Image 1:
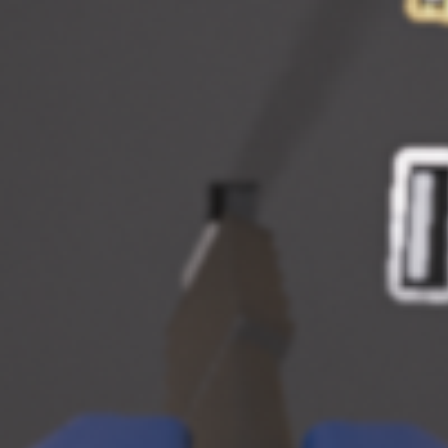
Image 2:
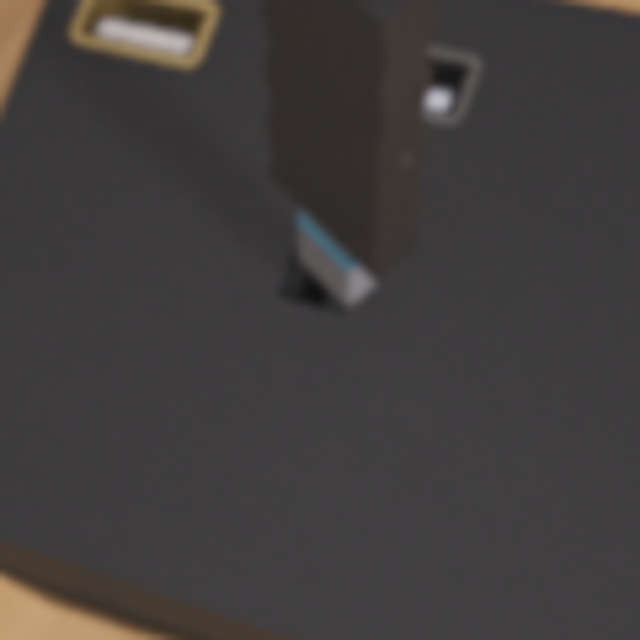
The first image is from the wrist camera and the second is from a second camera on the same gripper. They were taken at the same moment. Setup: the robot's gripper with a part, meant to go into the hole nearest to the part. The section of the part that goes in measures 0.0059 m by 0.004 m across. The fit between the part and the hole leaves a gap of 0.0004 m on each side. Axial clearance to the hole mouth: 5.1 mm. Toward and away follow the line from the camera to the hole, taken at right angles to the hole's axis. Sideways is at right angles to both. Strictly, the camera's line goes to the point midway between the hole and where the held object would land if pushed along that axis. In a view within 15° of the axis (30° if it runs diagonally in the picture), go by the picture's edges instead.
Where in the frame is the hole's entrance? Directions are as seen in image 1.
x=231, y=216
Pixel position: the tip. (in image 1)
x=216, y=258
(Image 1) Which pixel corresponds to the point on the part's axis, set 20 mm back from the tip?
x=222, y=319
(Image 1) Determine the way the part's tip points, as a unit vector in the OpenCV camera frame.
[0.02, -0.28, 0.96]
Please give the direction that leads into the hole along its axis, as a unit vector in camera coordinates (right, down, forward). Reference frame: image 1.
[0.24, 0.03, 0.97]
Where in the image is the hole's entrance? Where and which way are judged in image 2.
x=320, y=279
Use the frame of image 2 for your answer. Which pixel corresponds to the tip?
x=342, y=269
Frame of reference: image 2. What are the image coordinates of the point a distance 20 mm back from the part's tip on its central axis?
x=344, y=127
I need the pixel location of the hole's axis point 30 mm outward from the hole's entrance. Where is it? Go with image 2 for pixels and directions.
x=170, y=116
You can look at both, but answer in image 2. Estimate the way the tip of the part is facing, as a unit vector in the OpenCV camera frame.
[0.00, 0.29, 0.96]
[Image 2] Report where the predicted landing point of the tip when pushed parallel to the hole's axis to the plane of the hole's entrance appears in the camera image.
x=363, y=293
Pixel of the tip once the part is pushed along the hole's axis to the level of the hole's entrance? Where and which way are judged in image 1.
x=226, y=261
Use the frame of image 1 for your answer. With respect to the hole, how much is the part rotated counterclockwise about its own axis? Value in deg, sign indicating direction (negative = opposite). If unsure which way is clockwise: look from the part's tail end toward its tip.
-24
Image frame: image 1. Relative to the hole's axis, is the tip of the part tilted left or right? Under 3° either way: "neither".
Left
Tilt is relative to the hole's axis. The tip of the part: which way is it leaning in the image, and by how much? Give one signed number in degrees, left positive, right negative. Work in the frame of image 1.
12°
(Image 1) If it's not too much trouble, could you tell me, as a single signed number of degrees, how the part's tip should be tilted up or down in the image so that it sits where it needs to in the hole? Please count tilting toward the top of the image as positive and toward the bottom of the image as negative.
-18°
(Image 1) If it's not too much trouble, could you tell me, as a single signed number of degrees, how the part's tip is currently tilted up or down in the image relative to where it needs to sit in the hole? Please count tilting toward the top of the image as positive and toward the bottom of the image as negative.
+18°
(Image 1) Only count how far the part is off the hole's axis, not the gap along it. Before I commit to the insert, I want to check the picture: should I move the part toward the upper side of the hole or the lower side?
Move it toward the upper side in the picture.
